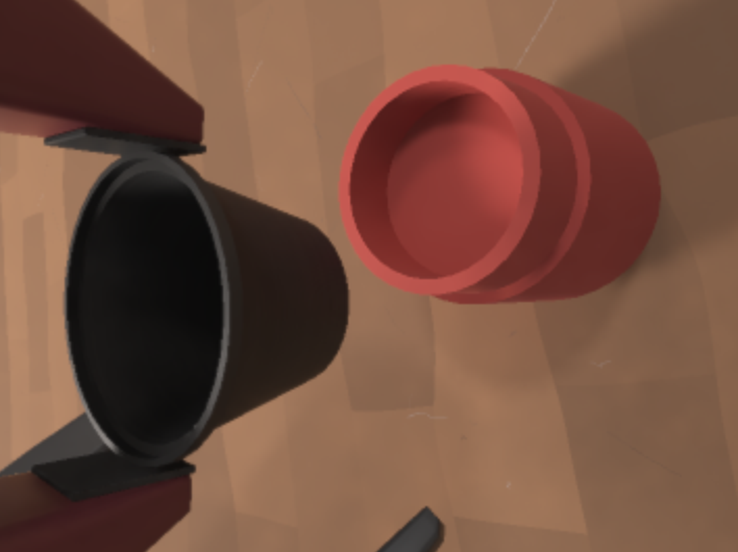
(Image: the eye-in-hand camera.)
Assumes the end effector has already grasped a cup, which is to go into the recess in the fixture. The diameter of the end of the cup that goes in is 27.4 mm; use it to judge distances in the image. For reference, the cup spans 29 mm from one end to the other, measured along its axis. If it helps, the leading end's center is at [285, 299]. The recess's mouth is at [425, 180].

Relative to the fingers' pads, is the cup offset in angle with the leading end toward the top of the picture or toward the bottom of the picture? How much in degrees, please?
0 degrees

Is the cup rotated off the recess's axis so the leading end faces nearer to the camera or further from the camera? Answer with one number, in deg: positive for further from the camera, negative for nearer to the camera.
0

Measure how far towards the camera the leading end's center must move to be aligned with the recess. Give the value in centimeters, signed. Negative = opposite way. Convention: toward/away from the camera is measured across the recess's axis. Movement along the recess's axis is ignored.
1.14

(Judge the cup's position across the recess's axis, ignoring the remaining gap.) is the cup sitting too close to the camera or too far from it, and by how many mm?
too far from the camera, 11.4 mm

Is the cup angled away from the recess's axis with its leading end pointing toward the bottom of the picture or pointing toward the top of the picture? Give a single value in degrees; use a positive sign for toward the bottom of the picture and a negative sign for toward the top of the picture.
0

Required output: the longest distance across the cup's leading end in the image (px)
167 px

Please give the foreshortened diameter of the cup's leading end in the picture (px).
116 px

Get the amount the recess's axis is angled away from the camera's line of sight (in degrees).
35 degrees

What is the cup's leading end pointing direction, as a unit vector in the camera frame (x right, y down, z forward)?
[0.77, 0.03, 0.64]

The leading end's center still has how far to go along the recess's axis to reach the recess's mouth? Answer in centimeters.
2.08 cm

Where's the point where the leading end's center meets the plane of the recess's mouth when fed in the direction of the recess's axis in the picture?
[365, 296]
